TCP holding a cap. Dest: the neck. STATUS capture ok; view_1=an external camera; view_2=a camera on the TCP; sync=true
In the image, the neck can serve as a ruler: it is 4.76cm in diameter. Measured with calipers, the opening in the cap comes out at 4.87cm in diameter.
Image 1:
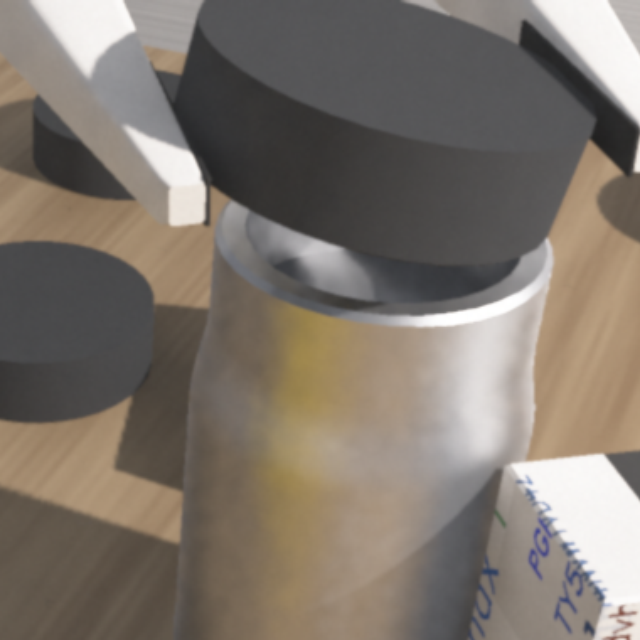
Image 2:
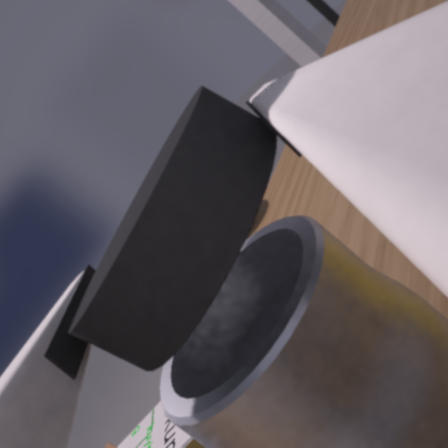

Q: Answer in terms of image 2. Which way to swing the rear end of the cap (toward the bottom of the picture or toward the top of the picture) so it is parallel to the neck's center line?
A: up
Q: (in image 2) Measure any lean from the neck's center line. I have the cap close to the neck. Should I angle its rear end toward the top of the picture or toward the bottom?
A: Top
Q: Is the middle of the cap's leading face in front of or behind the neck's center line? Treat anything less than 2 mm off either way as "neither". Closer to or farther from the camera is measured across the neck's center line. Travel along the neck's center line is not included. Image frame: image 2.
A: neither
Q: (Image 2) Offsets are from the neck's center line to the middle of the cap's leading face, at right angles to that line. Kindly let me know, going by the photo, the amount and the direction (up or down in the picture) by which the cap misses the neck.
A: Up, 7 mm
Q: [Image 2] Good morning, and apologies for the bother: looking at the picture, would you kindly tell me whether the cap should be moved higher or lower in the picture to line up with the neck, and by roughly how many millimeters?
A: Lower, by 7 mm
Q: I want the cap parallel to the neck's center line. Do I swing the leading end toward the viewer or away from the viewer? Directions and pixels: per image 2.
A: away
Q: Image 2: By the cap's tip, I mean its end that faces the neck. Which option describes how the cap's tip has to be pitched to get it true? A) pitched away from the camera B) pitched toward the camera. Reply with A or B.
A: A
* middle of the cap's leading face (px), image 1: (358, 168)
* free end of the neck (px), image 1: (382, 232)
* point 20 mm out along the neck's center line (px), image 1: (400, 103)
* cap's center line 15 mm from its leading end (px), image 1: (392, 66)
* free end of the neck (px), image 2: (233, 306)
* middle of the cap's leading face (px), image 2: (206, 240)
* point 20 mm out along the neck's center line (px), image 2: (156, 245)
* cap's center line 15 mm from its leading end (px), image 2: (140, 206)
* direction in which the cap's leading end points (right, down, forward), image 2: [0.87, 0.48, 0.10]
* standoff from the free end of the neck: 12 mm
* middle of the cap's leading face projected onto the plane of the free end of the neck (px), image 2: (251, 277)
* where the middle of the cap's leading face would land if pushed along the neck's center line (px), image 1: (348, 246)
